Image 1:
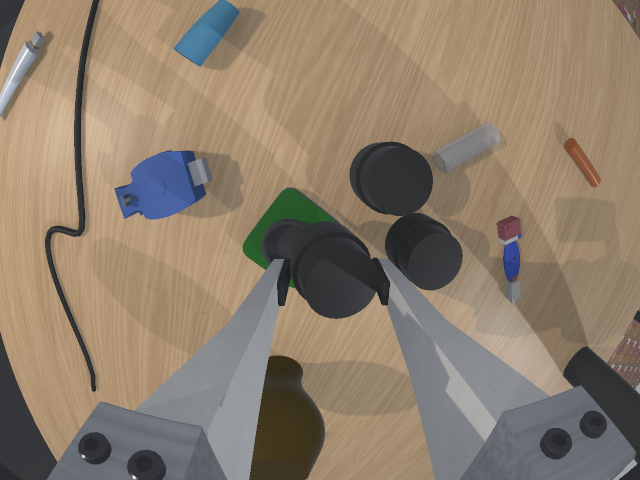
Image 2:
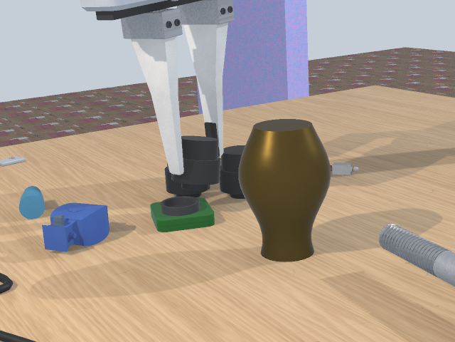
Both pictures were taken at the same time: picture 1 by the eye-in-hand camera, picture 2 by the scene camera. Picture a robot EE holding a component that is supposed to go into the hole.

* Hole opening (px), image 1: [288, 247]
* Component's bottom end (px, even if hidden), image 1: [320, 252]
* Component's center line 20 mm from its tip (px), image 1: [331, 268]
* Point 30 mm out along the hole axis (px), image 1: [285, 271]
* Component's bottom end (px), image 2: [195, 188]
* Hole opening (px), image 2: [179, 201]
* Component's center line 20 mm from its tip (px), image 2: [196, 161]
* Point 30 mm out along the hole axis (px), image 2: [176, 161]
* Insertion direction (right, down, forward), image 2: [0.05, 0.96, 0.26]
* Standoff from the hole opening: 5.6 mm
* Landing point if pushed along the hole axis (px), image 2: [195, 195]
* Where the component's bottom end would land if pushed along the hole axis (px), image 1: [319, 248]
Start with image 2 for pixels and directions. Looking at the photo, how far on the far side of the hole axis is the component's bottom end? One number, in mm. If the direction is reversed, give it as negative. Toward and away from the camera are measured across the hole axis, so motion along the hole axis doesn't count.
11.5
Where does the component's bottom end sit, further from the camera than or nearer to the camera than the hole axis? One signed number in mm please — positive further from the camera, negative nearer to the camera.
11.5
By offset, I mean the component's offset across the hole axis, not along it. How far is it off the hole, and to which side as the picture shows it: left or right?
11.5 mm to the right
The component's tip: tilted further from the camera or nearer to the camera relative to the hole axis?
Nearer
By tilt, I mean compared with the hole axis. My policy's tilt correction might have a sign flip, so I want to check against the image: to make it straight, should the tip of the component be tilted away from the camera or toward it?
The tip should be tilted away from the camera.
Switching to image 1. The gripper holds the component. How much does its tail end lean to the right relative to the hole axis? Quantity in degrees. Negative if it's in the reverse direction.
9
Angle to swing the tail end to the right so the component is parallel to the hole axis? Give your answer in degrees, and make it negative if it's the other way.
-9
